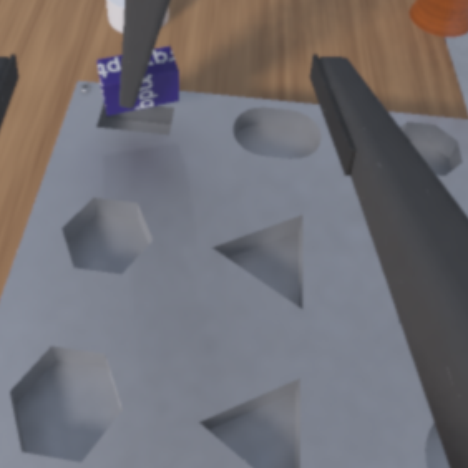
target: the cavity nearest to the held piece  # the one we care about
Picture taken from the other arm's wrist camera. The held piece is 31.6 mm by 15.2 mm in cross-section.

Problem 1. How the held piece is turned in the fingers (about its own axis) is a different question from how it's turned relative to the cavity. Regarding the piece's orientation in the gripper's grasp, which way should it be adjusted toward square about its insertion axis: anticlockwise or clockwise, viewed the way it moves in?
Clockwise
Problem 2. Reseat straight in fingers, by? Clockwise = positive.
+22°
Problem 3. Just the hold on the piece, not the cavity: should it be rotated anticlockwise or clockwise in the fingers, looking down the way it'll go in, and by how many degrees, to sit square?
Clockwise, 22°
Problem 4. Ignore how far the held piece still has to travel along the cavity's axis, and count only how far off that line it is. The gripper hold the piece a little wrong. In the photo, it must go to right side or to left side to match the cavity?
Left side
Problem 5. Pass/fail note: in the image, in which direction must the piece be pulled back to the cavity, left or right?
Left
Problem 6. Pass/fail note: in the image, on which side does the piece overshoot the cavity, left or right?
Right
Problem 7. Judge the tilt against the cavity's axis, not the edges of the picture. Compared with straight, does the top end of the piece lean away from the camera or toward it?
toward
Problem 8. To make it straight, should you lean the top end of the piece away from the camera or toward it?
away
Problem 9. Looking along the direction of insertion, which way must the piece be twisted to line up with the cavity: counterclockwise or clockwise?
clockwise
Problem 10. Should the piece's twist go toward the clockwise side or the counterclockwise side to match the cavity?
clockwise
